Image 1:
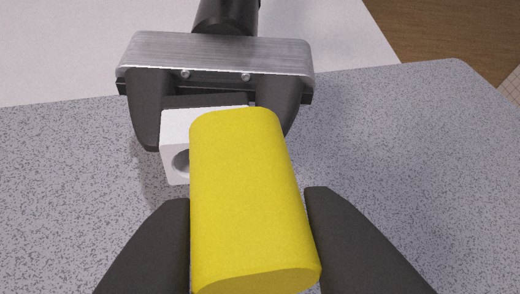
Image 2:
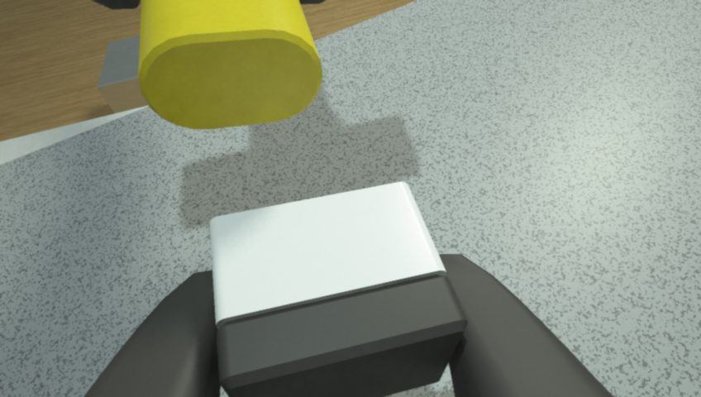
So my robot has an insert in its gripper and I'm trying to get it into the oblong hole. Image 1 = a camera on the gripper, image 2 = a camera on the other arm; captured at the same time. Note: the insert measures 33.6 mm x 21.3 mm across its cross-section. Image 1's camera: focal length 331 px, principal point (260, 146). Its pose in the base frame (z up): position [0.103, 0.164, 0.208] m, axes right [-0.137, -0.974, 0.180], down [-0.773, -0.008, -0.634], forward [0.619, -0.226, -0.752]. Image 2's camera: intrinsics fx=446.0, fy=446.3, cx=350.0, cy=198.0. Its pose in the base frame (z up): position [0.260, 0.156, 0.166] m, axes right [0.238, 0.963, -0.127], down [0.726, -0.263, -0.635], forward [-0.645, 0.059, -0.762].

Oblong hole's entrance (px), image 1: (210, 163)
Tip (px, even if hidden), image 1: (234, 128)
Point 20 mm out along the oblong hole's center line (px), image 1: (212, 199)
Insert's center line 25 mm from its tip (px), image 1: (242, 182)
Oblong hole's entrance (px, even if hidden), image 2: (316, 239)
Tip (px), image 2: (236, 86)
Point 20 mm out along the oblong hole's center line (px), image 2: (301, 178)
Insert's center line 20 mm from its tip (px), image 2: (226, 28)
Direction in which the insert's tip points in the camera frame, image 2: [0.25, 0.77, -0.59]
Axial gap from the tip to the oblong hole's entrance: 13.2 mm
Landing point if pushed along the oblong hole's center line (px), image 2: (242, 133)
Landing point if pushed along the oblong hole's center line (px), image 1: (231, 105)
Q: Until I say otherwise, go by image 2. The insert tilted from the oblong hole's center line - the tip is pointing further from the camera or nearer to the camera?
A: Further
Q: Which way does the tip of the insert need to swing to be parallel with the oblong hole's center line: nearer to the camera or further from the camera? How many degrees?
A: Nearer, 2 deg
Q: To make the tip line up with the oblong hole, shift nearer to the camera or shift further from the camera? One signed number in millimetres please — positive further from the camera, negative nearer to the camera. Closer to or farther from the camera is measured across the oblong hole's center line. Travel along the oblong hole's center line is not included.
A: 35.9
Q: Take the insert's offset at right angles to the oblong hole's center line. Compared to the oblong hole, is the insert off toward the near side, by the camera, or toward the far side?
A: Toward the near side, 35.9 mm.
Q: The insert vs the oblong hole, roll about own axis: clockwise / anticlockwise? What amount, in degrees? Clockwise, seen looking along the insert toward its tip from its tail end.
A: Anticlockwise, 4 deg
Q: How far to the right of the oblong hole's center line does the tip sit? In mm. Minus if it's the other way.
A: -9.8
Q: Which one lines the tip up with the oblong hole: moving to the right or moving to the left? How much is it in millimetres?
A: Right, 9.8 mm
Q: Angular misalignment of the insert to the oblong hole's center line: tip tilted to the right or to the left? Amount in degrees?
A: Right, 1 deg
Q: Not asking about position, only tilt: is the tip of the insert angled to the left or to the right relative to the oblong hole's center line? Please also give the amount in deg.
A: Right, 1 deg
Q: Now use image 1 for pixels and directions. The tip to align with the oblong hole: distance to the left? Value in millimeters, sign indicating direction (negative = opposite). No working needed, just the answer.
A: 11.3
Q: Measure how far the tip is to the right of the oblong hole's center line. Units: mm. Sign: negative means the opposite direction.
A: 11.3
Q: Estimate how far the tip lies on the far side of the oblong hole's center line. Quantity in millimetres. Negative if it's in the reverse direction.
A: -35.4
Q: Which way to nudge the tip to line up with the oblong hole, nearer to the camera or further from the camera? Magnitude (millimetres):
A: Further, 35.4 mm
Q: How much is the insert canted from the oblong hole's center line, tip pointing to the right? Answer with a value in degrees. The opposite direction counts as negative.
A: -1
